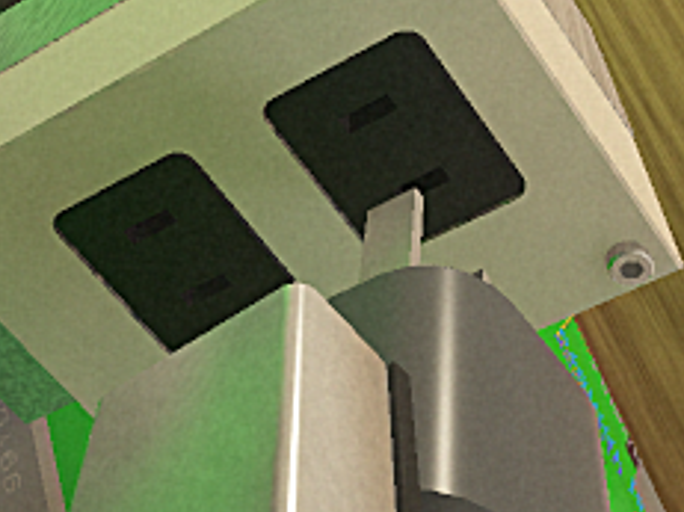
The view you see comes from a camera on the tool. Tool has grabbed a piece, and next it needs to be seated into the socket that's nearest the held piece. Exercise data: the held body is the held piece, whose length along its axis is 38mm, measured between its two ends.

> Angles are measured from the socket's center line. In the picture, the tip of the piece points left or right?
right
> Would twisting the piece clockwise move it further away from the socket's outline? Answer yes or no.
No
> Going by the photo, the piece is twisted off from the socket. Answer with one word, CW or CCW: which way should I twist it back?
CW
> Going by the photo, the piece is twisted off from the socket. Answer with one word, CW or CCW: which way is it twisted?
CCW
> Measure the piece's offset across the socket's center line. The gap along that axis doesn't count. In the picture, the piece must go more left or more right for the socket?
More left
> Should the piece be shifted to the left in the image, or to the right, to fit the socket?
It should be shifted to the left.
